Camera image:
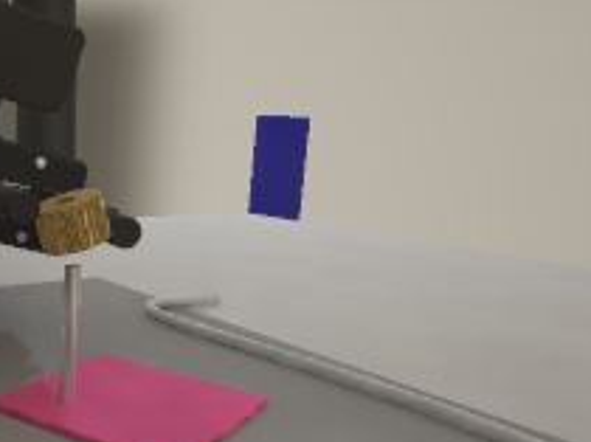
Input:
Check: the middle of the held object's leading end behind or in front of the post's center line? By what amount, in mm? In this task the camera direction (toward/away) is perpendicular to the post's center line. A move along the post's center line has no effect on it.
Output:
Hard to tell from this view: somewhere between 15.0 mm in front and 6.0 mm behind. A closer look or another angle would help.
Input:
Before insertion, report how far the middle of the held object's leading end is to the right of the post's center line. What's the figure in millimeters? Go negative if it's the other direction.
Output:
1.2
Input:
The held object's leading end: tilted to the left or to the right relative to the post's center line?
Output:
right
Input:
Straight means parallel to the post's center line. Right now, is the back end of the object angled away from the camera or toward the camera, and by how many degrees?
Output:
Toward the camera, 8 degrees
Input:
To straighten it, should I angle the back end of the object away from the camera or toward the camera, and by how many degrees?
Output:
Away from the camera, 8 degrees
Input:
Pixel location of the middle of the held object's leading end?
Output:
(77, 242)
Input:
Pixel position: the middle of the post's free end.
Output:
(73, 265)
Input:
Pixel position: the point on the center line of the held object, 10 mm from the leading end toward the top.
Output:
(69, 214)
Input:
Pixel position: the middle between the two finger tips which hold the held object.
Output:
(76, 221)
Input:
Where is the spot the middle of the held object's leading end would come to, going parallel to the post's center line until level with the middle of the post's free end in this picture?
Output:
(76, 264)
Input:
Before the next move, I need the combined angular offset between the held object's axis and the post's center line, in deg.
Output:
19
